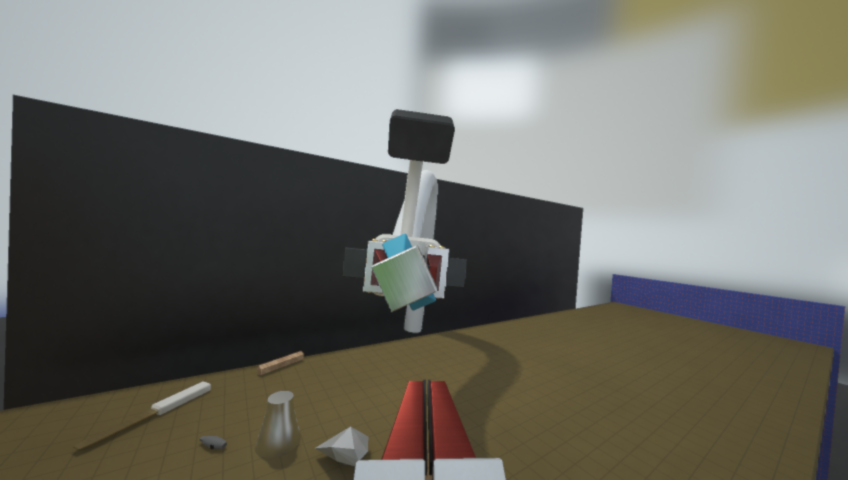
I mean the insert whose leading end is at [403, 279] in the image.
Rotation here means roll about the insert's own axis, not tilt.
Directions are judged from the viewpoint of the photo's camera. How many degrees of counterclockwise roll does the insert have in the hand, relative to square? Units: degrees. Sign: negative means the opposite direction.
30
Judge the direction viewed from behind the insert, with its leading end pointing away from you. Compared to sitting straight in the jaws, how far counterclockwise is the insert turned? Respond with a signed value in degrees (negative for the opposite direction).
-30
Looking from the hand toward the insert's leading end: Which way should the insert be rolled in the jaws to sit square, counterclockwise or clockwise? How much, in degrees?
counterclockwise, 30 deg
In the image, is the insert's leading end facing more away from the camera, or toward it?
toward
